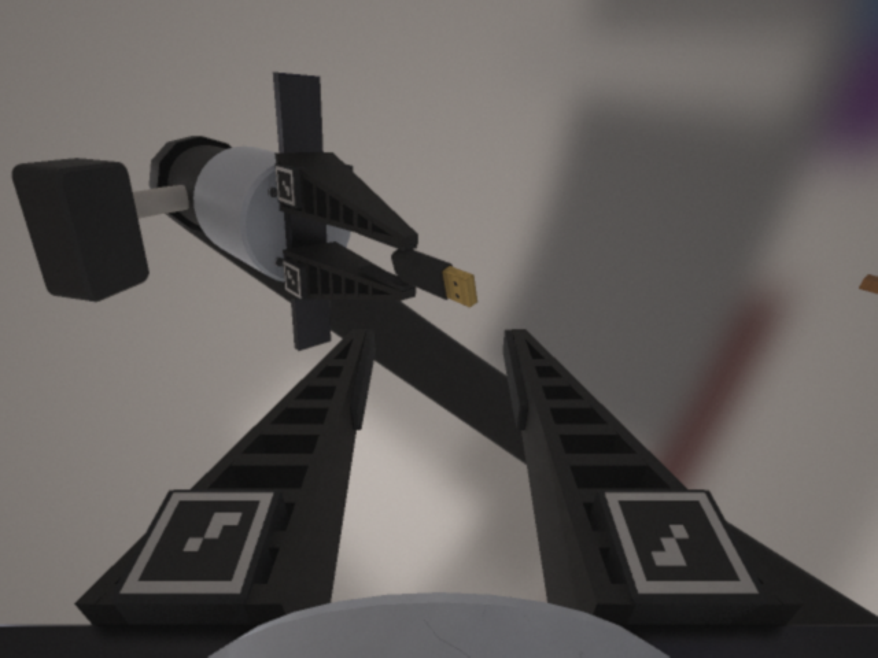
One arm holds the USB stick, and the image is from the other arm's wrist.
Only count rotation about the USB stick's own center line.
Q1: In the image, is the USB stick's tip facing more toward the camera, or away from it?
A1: Toward
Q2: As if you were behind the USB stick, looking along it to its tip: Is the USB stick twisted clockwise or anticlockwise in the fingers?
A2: Clockwise
